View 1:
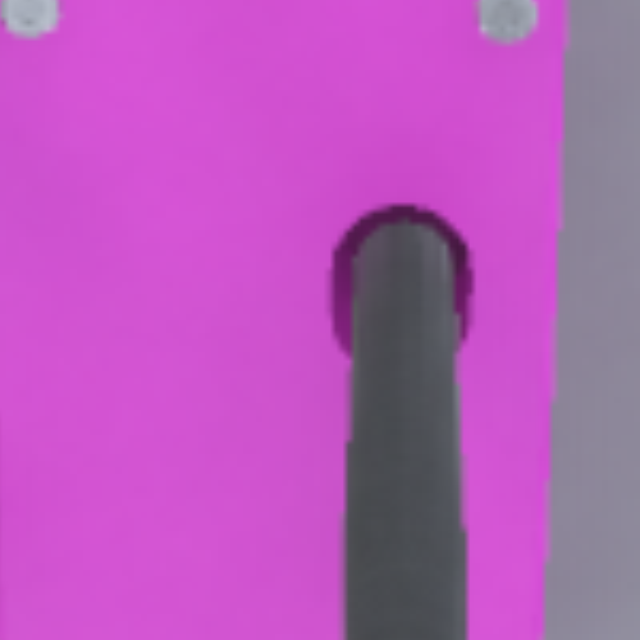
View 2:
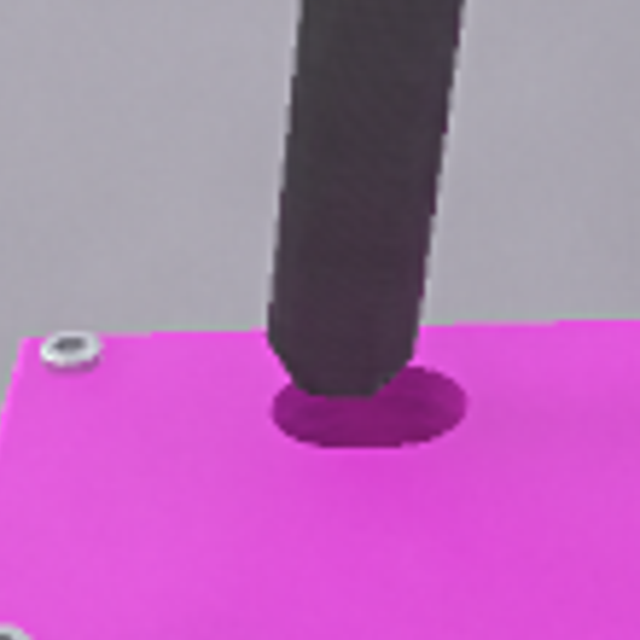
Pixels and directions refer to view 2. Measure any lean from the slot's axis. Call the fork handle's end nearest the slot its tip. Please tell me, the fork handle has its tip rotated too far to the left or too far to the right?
Too far to the left.

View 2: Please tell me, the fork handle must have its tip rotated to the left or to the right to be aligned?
To the right.

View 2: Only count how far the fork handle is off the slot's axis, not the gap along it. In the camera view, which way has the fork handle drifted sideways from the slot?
To the left

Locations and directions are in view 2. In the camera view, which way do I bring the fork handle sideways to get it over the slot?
To the right

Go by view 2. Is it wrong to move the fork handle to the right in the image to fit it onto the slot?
No
